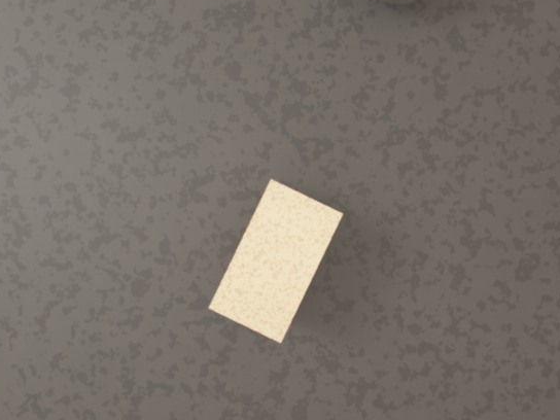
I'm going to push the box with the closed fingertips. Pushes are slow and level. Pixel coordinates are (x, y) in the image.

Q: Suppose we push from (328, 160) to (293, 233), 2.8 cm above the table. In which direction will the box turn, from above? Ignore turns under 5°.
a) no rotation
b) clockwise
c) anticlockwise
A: a
